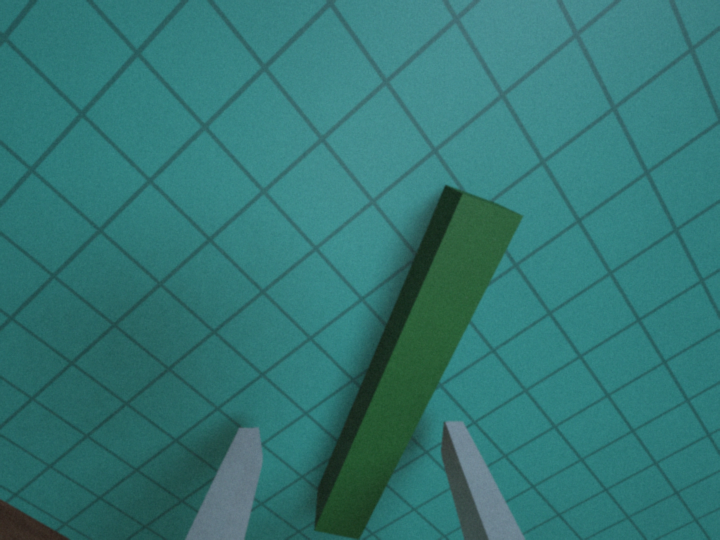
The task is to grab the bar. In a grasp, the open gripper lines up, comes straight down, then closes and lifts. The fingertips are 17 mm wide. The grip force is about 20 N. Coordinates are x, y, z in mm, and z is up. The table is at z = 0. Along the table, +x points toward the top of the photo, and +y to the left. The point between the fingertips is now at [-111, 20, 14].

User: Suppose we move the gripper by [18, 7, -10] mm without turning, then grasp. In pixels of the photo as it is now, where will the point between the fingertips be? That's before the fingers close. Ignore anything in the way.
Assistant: [332, 381]

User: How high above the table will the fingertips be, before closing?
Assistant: 5 mm

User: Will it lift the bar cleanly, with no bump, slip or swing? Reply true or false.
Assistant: false

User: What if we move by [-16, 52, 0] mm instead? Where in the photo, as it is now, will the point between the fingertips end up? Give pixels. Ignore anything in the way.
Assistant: [212, 476]
